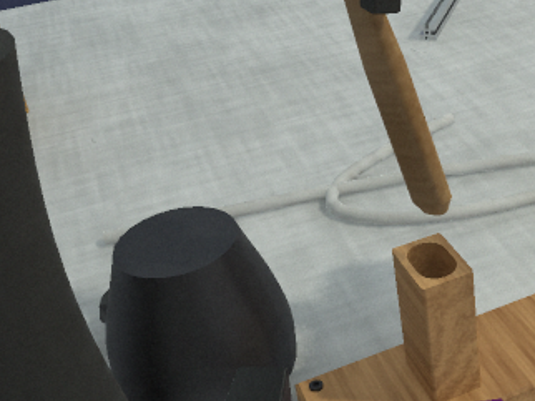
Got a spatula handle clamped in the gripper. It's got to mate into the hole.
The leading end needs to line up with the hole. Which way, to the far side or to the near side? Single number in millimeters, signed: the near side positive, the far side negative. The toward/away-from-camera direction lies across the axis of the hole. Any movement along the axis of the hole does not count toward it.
0.9
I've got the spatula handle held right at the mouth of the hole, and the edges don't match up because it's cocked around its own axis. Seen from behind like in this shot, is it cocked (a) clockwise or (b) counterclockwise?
b
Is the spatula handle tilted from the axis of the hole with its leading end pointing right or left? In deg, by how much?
right, 13°
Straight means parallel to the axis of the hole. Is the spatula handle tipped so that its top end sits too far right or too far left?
left
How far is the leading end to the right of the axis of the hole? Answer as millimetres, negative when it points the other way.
2.6
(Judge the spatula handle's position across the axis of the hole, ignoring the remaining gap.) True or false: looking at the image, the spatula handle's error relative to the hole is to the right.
True
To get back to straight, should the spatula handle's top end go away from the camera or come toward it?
Toward
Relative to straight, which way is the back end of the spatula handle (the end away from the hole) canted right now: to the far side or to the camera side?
Far side
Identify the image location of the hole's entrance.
[431, 259]
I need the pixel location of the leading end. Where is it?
[436, 210]
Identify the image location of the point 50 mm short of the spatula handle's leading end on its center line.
[377, 44]
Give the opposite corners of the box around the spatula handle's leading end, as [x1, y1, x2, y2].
[424, 206, 448, 215]
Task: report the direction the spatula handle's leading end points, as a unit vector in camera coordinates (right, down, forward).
[0.30, 0.87, 0.39]
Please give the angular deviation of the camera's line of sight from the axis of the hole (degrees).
54°
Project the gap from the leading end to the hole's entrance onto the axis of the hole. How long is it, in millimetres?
15.9 mm
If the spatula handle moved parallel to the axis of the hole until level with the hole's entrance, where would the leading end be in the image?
[440, 257]
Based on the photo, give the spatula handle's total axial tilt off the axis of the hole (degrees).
14°
